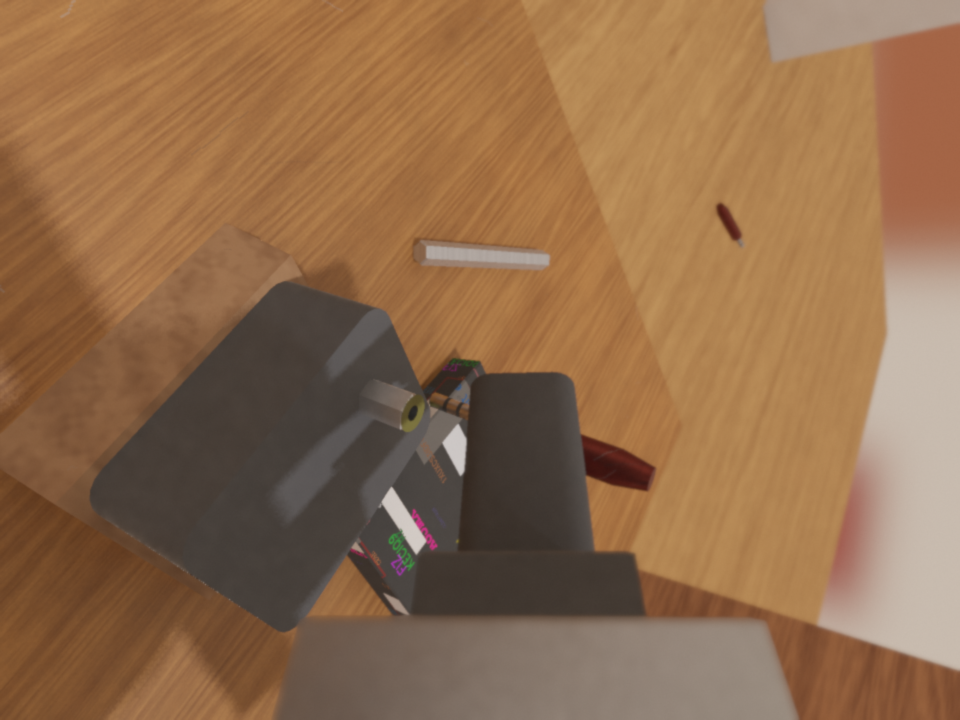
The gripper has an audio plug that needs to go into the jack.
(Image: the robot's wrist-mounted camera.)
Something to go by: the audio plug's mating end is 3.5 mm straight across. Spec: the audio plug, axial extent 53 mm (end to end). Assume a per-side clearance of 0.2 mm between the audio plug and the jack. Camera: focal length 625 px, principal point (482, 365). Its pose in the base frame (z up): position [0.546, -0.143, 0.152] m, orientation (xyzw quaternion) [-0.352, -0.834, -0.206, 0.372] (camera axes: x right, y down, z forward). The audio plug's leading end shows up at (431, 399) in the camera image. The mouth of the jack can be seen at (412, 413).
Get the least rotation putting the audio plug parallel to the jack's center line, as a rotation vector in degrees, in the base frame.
[0, 0, 0]

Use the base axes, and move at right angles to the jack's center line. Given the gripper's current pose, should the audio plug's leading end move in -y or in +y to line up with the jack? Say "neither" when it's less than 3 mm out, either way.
neither

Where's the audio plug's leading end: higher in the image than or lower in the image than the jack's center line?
Higher

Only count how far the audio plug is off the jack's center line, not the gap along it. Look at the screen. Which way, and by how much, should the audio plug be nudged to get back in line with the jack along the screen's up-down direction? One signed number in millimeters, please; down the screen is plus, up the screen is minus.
+5 mm

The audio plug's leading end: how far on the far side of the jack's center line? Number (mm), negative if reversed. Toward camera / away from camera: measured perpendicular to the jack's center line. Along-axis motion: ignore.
3

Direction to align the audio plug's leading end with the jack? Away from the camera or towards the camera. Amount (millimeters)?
3 mm towards

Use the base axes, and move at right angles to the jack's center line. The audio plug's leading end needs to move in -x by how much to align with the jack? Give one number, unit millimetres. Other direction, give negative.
-5

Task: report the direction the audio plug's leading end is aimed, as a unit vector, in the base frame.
[0.00, -0.30, -0.95]
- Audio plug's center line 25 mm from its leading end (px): (527, 434)
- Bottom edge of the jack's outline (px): (409, 421)
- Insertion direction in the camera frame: [-0.86, -0.28, 0.43]
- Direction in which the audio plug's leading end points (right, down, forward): [-0.86, -0.28, 0.43]
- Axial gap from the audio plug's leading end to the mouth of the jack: 2 mm
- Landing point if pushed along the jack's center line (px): (425, 396)
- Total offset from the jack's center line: 5 mm
